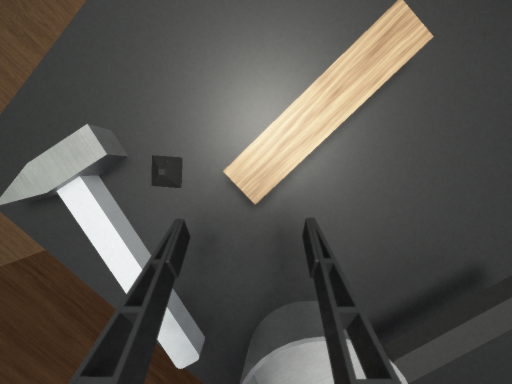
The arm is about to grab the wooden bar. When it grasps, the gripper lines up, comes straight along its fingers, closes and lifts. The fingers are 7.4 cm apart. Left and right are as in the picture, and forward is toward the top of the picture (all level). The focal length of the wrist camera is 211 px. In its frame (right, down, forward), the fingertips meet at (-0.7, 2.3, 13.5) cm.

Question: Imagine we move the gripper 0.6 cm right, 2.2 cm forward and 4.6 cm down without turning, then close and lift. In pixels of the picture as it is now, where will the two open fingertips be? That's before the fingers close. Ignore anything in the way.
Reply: (212, 187) and (300, 186)

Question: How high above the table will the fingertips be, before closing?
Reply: 2.0 cm

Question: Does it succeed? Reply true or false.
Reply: false
